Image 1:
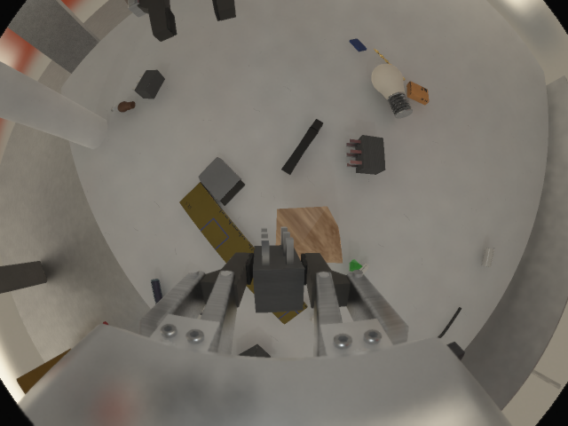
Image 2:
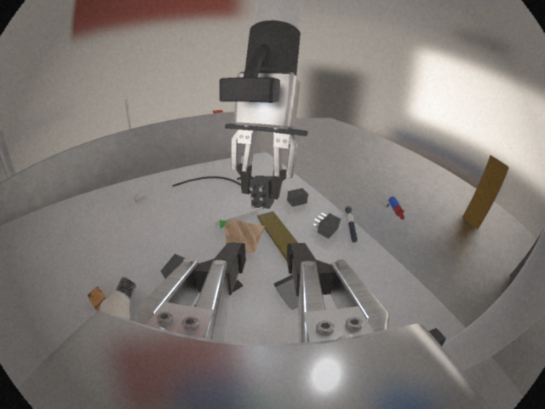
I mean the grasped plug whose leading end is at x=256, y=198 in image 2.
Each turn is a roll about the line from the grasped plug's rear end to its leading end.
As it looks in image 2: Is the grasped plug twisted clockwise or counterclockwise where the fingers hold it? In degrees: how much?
counterclockwise, 7°

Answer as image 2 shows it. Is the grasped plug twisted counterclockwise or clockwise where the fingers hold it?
counterclockwise

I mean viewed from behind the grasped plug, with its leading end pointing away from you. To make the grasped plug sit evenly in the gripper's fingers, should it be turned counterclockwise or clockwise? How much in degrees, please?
counterclockwise, 7°
